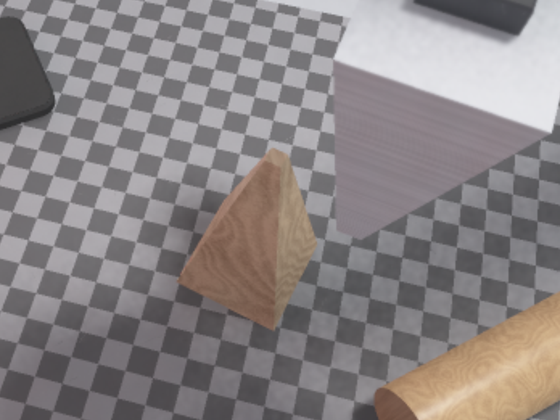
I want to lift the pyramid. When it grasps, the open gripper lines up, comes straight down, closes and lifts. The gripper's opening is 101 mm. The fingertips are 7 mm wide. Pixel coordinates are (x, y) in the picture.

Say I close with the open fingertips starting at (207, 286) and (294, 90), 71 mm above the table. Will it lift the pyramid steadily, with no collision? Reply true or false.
true
